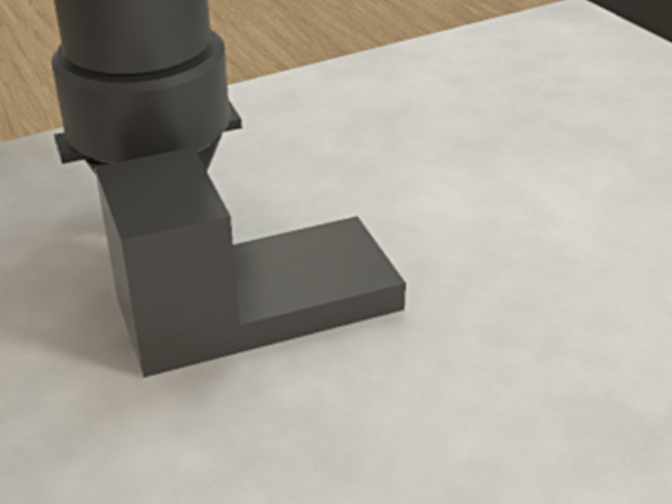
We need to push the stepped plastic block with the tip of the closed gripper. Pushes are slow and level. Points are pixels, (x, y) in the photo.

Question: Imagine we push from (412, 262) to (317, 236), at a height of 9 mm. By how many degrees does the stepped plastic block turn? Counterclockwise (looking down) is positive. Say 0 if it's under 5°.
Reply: 21
